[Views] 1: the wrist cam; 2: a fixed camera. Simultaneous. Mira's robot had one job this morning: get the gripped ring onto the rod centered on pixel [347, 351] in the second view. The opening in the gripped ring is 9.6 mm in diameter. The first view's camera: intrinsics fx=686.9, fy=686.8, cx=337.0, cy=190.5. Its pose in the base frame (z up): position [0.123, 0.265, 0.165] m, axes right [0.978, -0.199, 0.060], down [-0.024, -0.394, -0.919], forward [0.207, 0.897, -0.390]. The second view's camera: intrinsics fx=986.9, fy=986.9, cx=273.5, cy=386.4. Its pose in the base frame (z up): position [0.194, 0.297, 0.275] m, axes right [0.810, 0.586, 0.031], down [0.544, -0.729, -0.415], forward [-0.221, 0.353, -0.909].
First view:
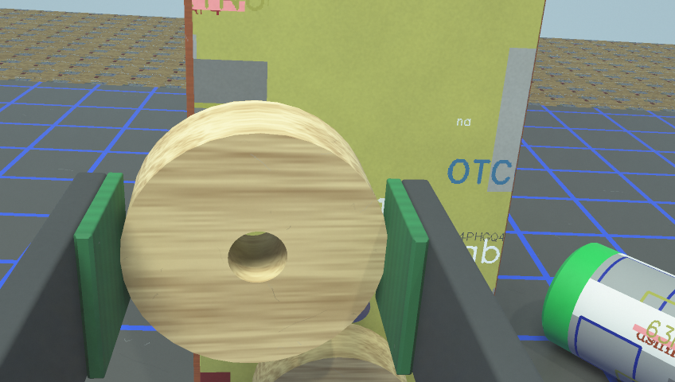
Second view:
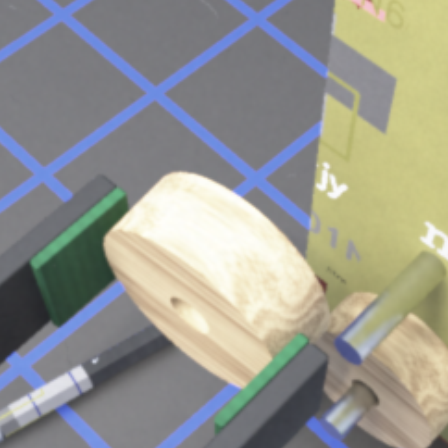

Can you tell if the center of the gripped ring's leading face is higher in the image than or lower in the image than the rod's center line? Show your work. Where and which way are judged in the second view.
Leading end at [242, 258], rod at [347, 351]
Gap along the axis ≈ 10.5 mm
Pushed straight on, it lands at [278, 224]
Its miss has a component of 138.6 px up in the image
Scale that way ≈ 4.85 px/mm
Offset = 138.6 / 4.85 = 28.6 mm
Answer: Higher
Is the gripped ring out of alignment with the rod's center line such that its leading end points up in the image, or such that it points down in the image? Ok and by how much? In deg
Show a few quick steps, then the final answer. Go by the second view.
Leading end at [242, 258]
10 mm back along its center line: [209, 294]
If it were straight, that would be at [207, 291]
The difference has a component of 3.6 px down in the image
At about 5.29 px/mm, that's 3.6 / 5.29 = 0.7 mm
Its tail end leans asin(0.7 / 10) = 4° that way, so its leading end points up in the image
Answer: Up, 4 deg
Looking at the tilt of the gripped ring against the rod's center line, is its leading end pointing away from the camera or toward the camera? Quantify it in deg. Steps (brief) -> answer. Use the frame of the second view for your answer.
Leading end at [242, 258]
10 mm back along its center line: [209, 294]
If it were straight, that would be at [207, 291]
The difference has a component of 0.4 px away from the camera
At about 1.87 px/mm, that's 0.4 / 1.87 = 0.2 mm
Its tail end leans asin(0.2 / 10) = 1° that way, so its leading end points toward the camera
Answer: Toward, 1 deg
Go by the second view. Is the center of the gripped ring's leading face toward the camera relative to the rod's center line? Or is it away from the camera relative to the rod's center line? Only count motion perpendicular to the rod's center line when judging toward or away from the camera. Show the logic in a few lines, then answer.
The second view: leading end at [242, 258], rod at [347, 351]
The first view: leading end at [253, 212], rod at [352, 307]
Let g be the gap along the axis, d the offset away from the second view's camera, and s the offset downward in the second view
s ≈ -28.6 mm
In the second view it looks 1.2 mm out along the axis: 0.92 g + 0.4 d + 0.03 s = 1.2
In the first view it looks -13.9 mm across the axis (right is positive): -0.54 d + 0.84 s = -13.9
Solving: g = 10.4 mm, d = -18.7 mm
Answer: Toward
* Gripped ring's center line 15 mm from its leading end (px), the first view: [257, 255]
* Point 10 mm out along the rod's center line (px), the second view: [317, 382]
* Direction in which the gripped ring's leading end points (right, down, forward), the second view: [0.62, -0.72, 0.31]
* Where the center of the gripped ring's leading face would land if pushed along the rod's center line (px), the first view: [254, 189]
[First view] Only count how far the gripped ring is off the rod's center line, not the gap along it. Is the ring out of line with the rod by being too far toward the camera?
Yes
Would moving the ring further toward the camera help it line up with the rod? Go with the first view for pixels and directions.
No
